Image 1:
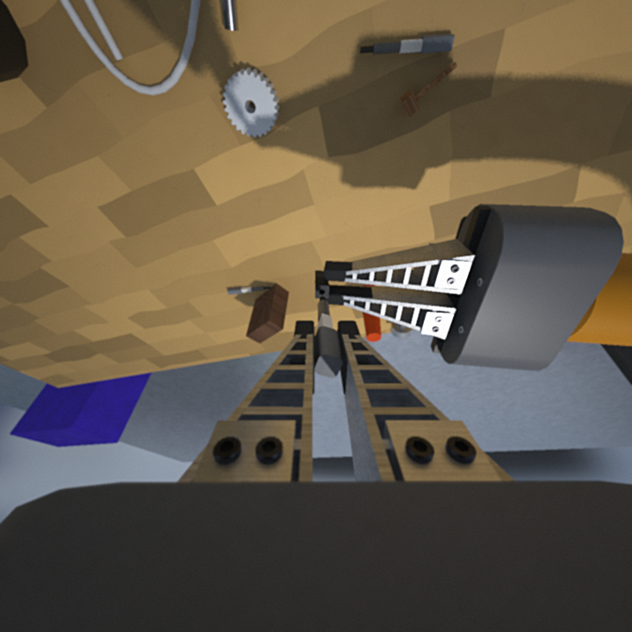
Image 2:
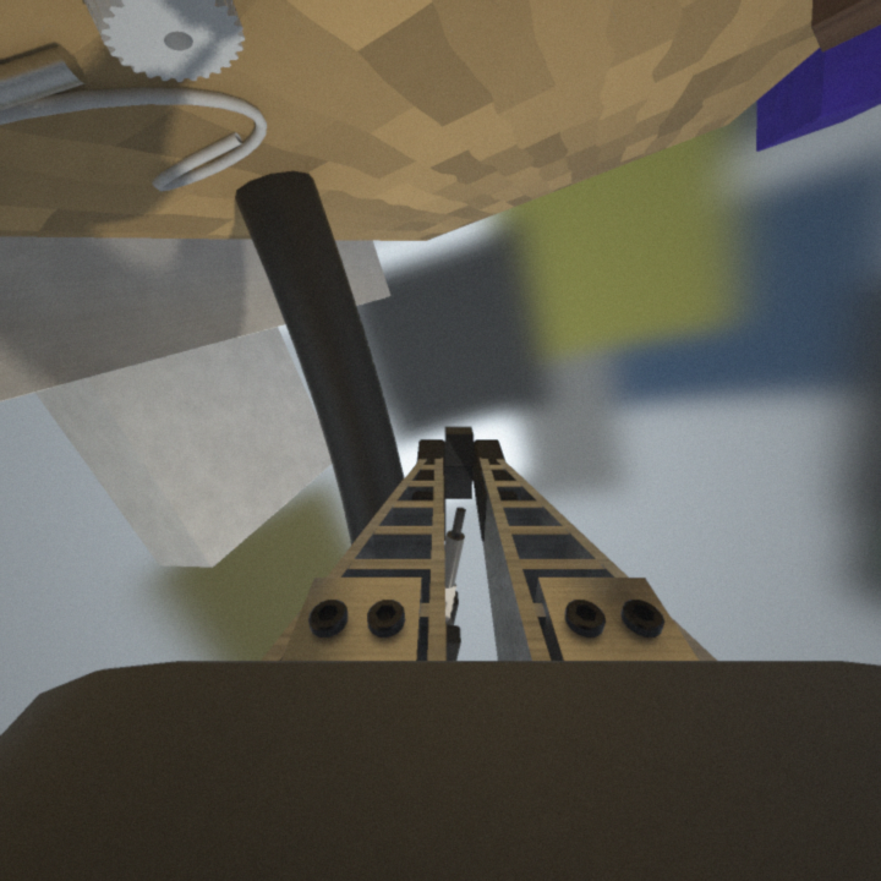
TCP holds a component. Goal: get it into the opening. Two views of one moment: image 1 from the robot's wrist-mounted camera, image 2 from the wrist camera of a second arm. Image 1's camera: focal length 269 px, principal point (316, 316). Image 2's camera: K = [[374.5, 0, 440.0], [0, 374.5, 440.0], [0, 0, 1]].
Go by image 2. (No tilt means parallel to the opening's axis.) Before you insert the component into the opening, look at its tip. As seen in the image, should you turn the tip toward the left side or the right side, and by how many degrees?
The left side, 9 degrees

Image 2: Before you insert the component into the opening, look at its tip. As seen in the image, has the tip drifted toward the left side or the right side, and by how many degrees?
The right side, 9 degrees

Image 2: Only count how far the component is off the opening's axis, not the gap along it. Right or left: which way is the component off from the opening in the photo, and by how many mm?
Right, 1 mm

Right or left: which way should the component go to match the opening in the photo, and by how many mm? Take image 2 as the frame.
Left, 1 mm
